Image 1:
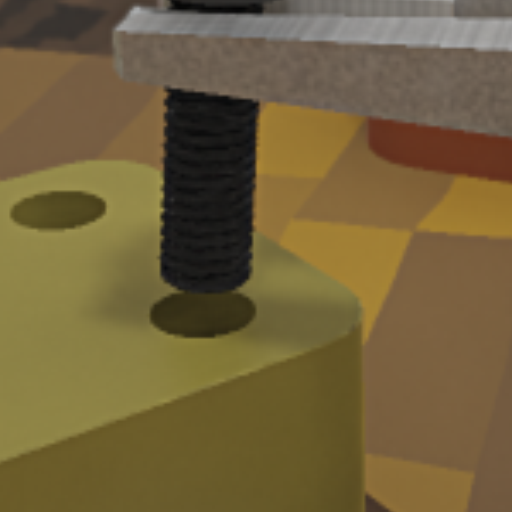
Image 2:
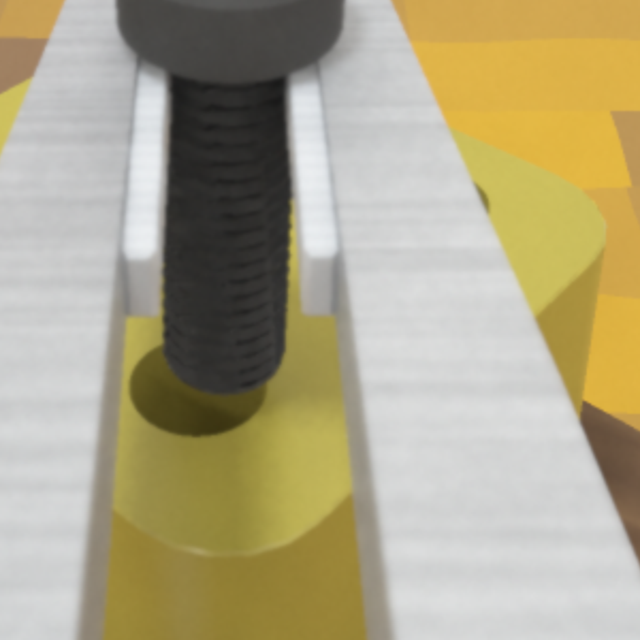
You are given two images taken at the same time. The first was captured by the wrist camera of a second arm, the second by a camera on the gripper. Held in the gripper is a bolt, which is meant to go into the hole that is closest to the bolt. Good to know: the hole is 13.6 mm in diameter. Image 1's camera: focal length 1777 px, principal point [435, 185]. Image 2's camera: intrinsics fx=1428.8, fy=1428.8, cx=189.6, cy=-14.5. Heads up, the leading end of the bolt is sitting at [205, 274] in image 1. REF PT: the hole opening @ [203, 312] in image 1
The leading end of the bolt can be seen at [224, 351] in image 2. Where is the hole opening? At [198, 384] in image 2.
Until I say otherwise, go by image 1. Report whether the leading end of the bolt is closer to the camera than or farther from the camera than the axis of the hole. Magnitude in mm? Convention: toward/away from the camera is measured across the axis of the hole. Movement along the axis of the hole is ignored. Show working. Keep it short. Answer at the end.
Image 1: tip at [205, 274], hole at [203, 312]
Image 2: tip at [224, 351], hole at [198, 384]
Let g be the gap along the axis, d the offset away from image 1's camera, and s the offset to the right in image 1
s ≈ 0.5 mm
In image 1 it looks 4.8 mm out along the axis: 0.88 g + 0.47 d = 4.8
In image 2 it looks 2.6 mm across the axis (right is positive): 0.96 d + 0.26 s = 2.6
Solving: g = 4.1 mm, d = 2.6 mm
=> farther, 2.6 mm
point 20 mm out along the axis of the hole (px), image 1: [196, 167]
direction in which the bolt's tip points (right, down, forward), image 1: [-0.09, 0.92, 0.39]
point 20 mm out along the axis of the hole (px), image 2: [193, 220]
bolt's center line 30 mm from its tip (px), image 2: [228, 102]
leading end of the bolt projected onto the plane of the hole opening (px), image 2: [224, 382]
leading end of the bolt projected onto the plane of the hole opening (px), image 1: [206, 302]
